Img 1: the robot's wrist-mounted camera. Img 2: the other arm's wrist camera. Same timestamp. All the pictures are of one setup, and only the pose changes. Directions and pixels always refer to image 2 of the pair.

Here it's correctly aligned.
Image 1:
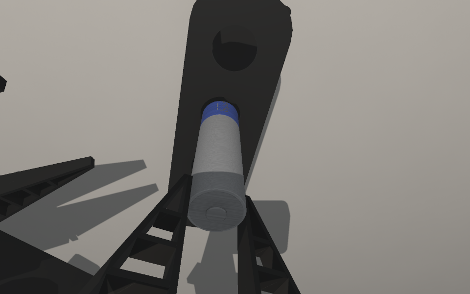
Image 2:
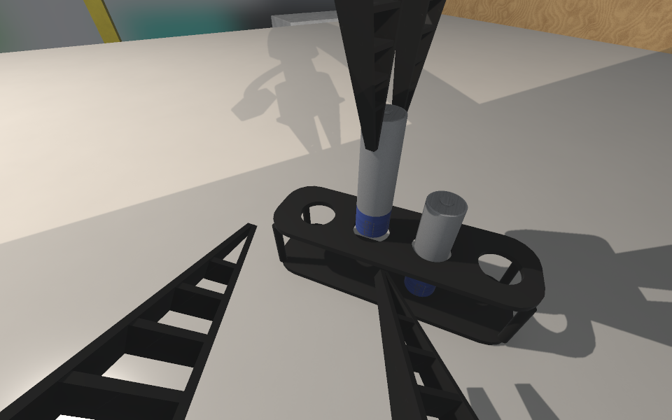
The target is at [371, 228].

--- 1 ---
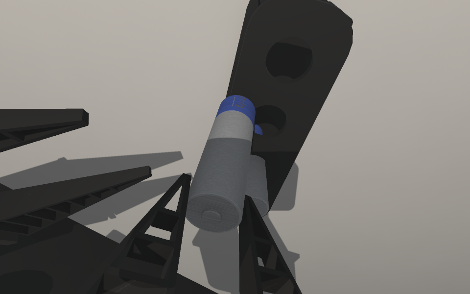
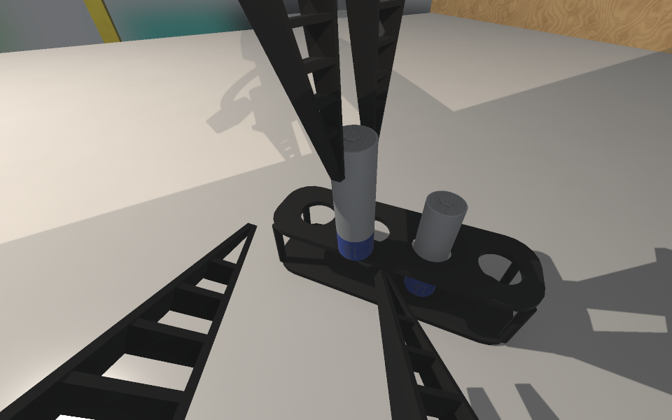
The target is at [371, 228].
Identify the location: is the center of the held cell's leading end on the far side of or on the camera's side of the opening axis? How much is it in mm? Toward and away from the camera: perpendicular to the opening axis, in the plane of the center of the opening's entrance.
15.0 mm to the camera's side
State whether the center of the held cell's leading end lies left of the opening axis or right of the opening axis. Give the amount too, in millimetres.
7.6 mm left
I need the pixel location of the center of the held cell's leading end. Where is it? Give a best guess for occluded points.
[355, 246]
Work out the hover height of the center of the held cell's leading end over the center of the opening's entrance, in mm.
1.0
